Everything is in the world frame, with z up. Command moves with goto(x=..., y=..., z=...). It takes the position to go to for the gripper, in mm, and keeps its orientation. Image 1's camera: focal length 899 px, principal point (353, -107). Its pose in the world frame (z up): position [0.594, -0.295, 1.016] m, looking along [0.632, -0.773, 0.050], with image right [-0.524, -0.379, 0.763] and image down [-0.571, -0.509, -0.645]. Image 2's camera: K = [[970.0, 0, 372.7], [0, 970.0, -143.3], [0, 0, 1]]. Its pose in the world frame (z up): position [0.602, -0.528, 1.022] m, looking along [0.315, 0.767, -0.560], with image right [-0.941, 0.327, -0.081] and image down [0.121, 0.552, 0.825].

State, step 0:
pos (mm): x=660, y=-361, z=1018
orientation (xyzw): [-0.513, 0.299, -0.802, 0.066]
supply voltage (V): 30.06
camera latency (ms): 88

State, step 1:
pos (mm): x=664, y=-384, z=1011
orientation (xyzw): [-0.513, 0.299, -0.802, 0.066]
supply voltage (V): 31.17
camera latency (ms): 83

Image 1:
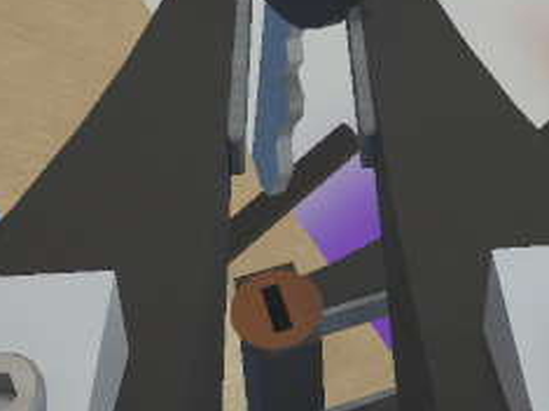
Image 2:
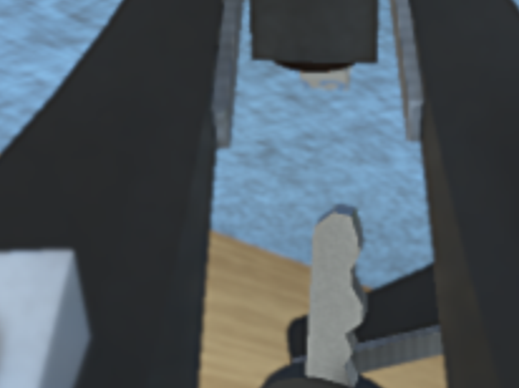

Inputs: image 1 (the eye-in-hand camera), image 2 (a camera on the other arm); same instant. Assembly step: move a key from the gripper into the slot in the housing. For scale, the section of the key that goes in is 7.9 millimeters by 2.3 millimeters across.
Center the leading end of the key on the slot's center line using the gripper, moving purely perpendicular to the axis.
goto(x=667, y=-385, z=1011)
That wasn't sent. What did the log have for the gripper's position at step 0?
x=660, y=-361, z=1018
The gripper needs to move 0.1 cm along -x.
goto(x=663, y=-384, z=1011)
